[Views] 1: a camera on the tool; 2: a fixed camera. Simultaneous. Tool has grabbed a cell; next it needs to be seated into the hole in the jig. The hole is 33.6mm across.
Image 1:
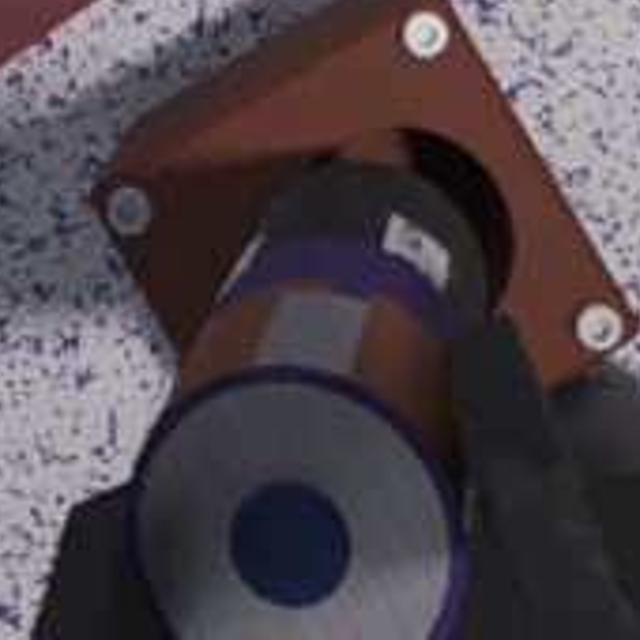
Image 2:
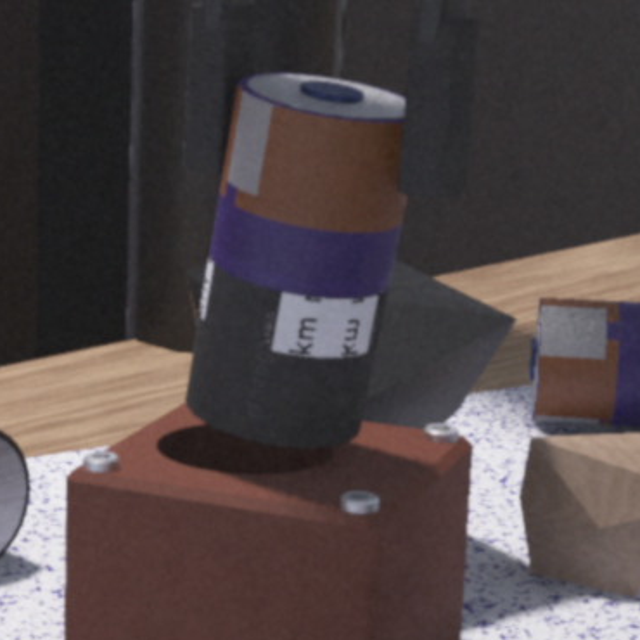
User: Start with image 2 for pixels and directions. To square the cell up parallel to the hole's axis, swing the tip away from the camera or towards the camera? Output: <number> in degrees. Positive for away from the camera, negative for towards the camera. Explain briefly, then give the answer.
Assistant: If it were straight, the cell would be seen about 74° from end-on
It's seen about 70° from end-on
Its tail end leans 74 - 70 = 4° towards the camera, so its tip points away from the camera
So: -4
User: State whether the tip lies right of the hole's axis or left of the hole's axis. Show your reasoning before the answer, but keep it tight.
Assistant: Tip at (272, 414), hole at (245, 447)
Gap along the axis ≈ 7.3 mm
Pushed straight in, it lands at (271, 452)
Its miss has a component of 26.0 px right
Scale that way ≈ 5.35 px/mm
Offset = 26.0 / 5.35 = 4.9 mm
So: Right
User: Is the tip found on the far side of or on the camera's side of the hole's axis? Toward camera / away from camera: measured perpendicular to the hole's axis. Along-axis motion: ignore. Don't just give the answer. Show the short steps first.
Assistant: Image 2: tip at (272, 414), hole at (245, 447)
Image 1: tip at (365, 277), hole at (398, 243)
Let g be the gap along the axis, d the offset away from image 2's camera, and s the offset to the right in image 2
s ≈ 4.8 mm
In image 2 it looks 6.3 mm out along the axis: 0.96 g + 0.29 d = 6.3
In image 1 it looks -5.2 mm across the axis (right is positive): 0.68 d - 0.74 s = -5.2
Solving: g = 7.3 mm, d = -2.4 mm
So: Camera's side
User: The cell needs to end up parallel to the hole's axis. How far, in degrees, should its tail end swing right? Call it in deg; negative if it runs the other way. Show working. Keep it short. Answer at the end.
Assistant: Tip at (272, 414)
50 mm back along its center line: (320, 155)
If it were straight, that would be at (282, 148)
The difference has a component of 37.6 px right
At about 5.62 px/mm, that's 37.6 / 5.62 = 6.7 mm
Its tail end leans asin(6.7 / 50) = 8° that way, so its tip points left
So: -8
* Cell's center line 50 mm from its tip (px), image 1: (309, 476)
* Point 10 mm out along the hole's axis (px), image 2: (247, 396)
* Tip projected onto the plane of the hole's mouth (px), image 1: (364, 259)
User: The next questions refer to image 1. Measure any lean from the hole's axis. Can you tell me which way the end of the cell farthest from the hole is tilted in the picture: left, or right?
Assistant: Left
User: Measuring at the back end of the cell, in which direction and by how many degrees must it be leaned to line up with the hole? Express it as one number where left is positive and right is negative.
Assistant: -9°
